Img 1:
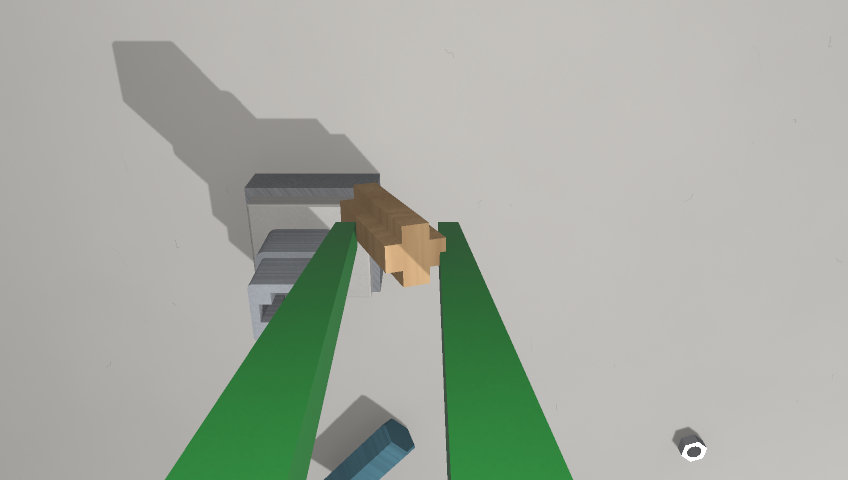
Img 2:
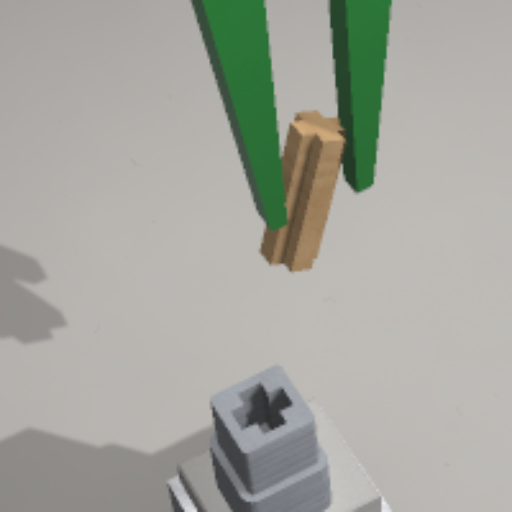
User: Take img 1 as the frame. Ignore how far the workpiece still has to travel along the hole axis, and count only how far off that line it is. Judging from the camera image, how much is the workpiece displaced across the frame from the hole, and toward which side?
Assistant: 12.4 mm toward the right
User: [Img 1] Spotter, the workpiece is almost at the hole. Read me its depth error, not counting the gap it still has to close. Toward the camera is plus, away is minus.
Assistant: +41.1 mm
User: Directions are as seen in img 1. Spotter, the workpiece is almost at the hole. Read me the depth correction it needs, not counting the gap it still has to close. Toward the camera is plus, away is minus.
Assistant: -41.1 mm
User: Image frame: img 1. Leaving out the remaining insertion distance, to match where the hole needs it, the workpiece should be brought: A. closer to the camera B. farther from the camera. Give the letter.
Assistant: B
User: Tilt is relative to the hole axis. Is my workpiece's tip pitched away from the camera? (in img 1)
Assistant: Yes.
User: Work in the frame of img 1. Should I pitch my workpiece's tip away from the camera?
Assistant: No.
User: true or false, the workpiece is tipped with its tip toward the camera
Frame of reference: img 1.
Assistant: false
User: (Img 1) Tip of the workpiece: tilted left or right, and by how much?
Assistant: Left by 18°
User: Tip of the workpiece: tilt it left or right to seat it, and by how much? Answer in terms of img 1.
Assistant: Right by 18°
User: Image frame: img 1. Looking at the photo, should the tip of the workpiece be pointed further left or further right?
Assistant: It should be pointed further right.
